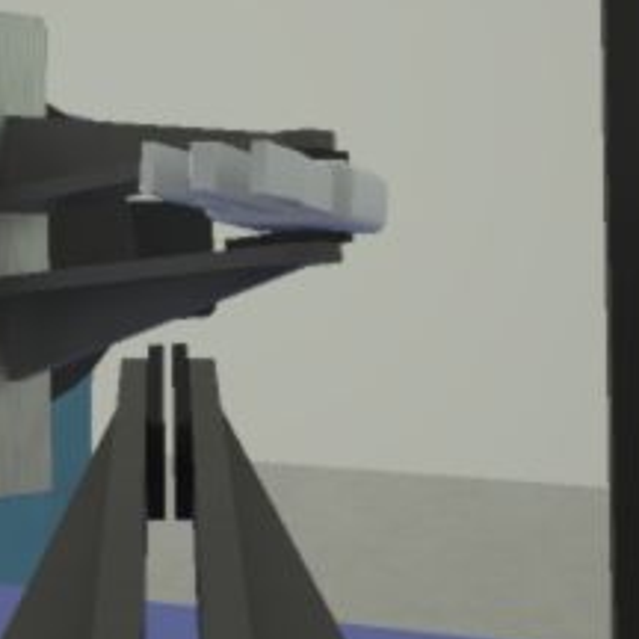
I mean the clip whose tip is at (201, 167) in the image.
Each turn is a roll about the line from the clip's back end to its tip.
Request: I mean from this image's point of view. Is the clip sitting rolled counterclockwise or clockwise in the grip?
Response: clockwise

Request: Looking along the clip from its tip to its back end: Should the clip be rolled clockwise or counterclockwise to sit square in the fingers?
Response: counterclockwise
